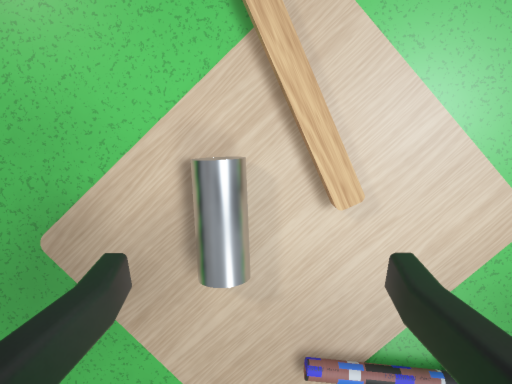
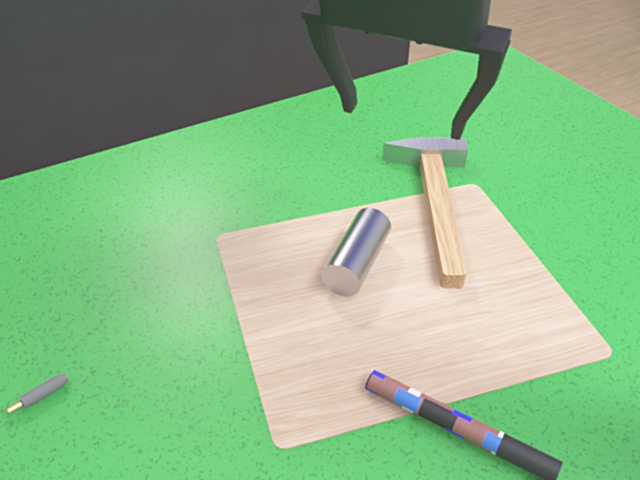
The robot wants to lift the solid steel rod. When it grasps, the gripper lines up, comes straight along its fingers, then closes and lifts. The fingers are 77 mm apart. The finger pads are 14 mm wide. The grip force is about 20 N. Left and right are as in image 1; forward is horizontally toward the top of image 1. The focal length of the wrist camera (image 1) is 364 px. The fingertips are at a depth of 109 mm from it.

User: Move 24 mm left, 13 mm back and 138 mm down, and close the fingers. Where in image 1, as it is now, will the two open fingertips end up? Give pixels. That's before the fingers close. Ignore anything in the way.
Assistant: (165, 215) and (279, 215)

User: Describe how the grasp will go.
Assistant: It's held firmly, and lifts cleanly.
